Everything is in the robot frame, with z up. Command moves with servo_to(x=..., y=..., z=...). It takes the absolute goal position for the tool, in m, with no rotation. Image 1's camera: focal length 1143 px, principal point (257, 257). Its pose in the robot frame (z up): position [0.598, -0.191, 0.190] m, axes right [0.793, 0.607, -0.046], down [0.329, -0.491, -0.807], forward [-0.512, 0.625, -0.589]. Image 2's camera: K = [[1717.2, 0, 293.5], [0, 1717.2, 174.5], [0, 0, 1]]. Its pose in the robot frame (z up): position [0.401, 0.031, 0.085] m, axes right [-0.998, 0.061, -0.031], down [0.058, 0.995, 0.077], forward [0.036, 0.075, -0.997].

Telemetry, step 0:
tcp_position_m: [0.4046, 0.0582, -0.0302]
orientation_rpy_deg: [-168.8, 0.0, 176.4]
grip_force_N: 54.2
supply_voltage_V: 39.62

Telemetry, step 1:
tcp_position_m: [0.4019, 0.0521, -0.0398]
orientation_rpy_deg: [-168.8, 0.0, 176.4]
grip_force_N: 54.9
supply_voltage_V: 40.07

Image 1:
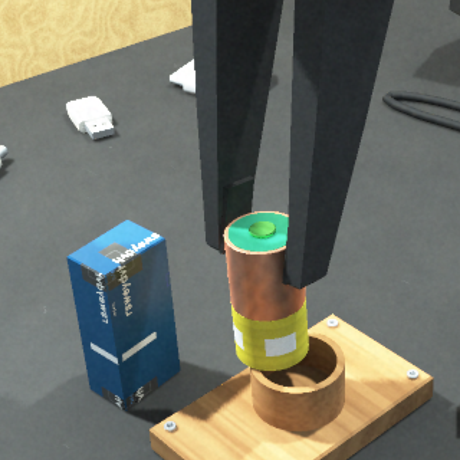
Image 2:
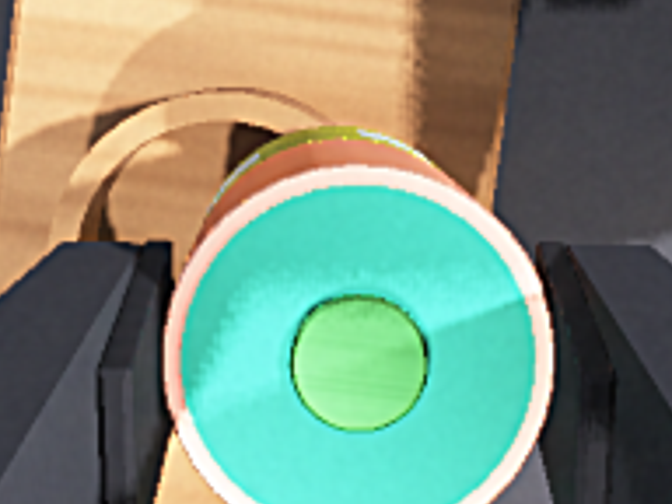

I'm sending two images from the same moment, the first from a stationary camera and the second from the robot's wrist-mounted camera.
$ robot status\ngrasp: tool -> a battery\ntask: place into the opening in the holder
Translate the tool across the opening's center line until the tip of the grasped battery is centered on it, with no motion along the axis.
servo_to(x=0.4127, y=0.0522, z=-0.0398)

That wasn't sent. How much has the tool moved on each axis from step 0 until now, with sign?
[-0.0027, -0.0061, -0.0096]
